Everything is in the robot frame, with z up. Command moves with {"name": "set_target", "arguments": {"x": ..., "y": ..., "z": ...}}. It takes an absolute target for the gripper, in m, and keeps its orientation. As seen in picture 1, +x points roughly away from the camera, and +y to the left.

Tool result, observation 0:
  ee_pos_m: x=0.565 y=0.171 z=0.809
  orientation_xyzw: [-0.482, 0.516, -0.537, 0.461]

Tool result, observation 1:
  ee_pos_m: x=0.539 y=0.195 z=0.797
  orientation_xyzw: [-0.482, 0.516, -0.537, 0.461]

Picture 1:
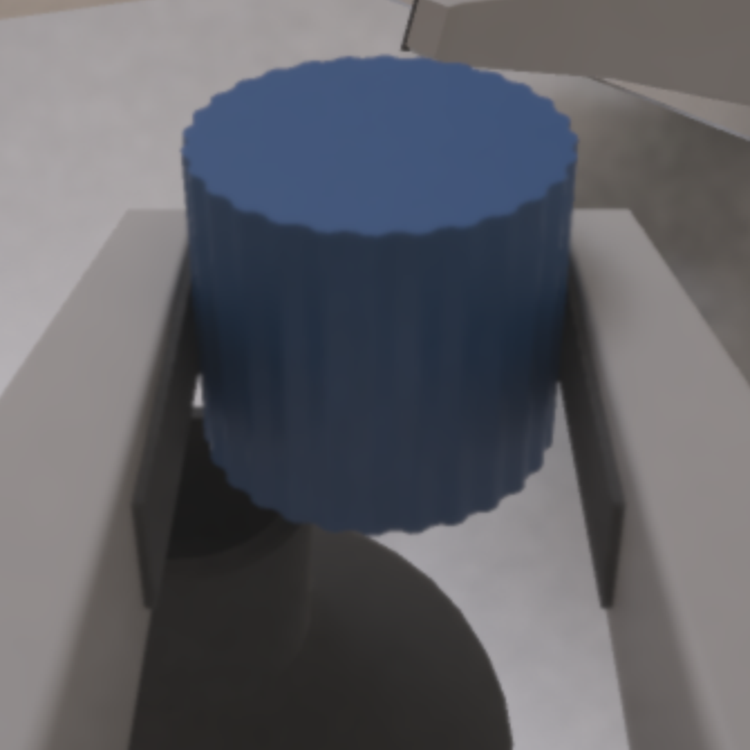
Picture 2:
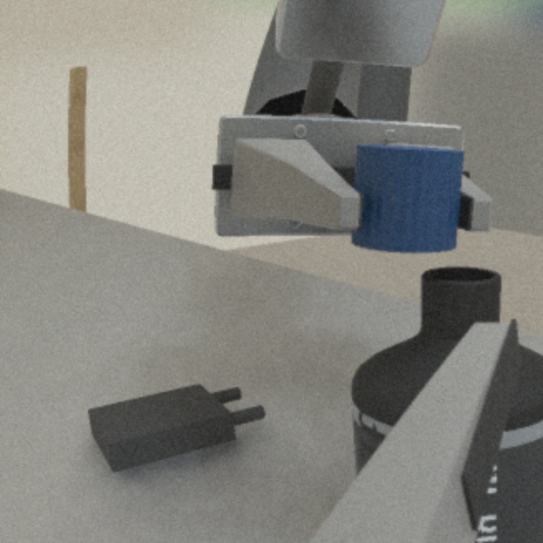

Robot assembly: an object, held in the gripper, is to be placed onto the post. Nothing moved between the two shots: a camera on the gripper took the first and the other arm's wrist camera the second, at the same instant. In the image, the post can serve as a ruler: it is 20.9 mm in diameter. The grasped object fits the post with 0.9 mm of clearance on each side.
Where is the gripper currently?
x=0.539 y=0.195 z=0.797

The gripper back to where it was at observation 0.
{"name": "set_target", "arguments": {"x": 0.565, "y": 0.171, "z": 0.809}}

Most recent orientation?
[-0.482, 0.516, -0.537, 0.461]

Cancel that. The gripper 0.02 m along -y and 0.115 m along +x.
{"name": "set_target", "arguments": {"x": 0.654, "y": 0.175, "z": 0.797}}

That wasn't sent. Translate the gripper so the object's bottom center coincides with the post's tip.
{"name": "set_target", "arguments": {"x": 0.542, "y": 0.210, "z": 0.789}}
